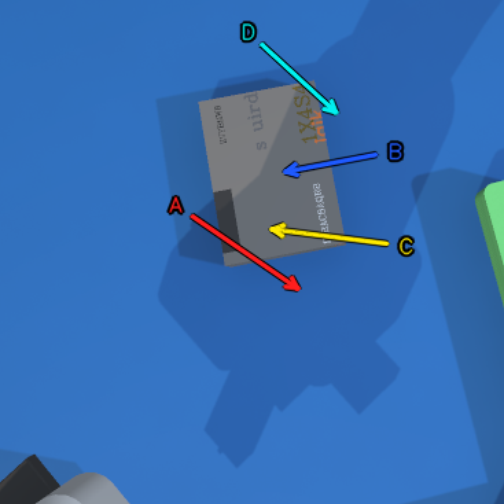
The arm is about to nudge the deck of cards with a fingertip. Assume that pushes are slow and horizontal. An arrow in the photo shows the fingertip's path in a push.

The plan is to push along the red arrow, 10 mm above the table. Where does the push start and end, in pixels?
From [192, 216] to [297, 288]

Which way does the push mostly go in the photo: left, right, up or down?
right

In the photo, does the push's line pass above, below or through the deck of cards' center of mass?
Below it

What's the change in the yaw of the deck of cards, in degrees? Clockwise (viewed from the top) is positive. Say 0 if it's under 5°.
-29
